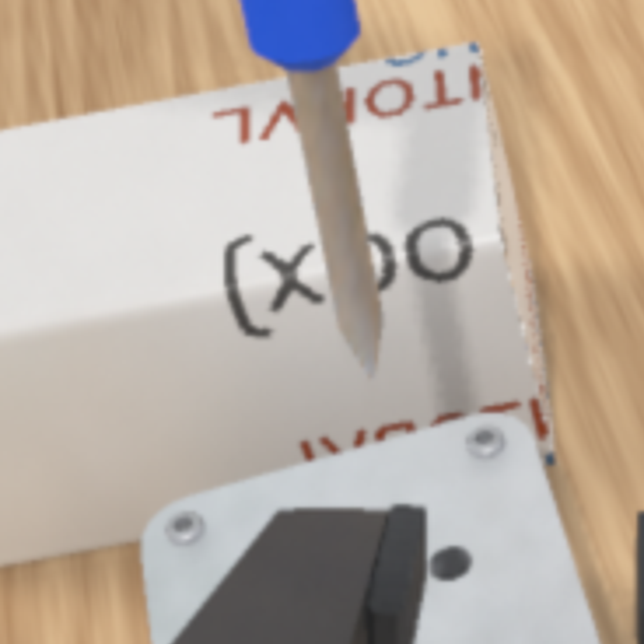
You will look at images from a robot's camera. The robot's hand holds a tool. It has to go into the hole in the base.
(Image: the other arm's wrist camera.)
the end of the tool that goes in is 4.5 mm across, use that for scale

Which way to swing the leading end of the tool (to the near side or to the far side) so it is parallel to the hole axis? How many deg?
far side, 6°
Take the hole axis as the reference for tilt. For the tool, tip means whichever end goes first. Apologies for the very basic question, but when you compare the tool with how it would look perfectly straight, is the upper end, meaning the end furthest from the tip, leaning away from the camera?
Yes
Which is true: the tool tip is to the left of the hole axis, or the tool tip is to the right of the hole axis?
left
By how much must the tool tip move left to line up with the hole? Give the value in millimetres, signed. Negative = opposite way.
-2
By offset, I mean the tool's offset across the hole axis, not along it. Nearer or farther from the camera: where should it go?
nearer
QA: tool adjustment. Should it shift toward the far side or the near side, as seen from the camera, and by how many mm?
Near side, 1 mm
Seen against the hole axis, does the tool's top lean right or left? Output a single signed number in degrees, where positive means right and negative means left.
6
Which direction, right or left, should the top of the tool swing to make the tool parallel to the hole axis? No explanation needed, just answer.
left
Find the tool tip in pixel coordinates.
(371, 377)
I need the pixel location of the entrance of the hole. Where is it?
(450, 563)
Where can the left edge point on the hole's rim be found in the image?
(428, 570)
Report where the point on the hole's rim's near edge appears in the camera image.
(455, 579)
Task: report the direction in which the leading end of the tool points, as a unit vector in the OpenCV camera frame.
[0.06, 0.75, 0.66]
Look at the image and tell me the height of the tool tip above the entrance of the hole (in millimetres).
29 mm
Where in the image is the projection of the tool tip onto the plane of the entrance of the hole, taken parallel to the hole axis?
(433, 560)
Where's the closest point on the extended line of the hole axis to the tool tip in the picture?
(389, 380)
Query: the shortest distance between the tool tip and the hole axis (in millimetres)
2 mm
